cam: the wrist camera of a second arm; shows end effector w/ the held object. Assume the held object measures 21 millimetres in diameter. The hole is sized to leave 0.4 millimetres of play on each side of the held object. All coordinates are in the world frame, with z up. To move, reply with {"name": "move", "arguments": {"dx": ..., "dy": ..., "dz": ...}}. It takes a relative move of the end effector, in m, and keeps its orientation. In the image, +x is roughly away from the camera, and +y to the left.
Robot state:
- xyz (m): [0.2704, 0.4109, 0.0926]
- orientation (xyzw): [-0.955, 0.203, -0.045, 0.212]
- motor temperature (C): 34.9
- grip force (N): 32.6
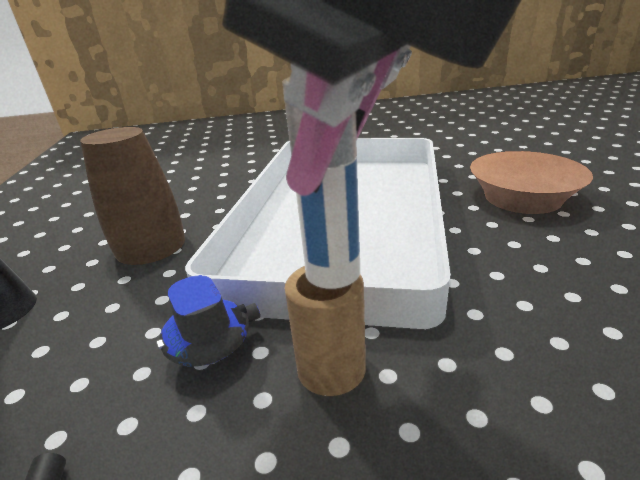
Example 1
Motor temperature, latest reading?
34.9 C

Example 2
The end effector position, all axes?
[0.2704, 0.4109, 0.0926]

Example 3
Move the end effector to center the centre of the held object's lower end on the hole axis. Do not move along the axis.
{"name": "move", "arguments": {"dx": -0.0001, "dy": 0.0038, "dz": 0.0000}}
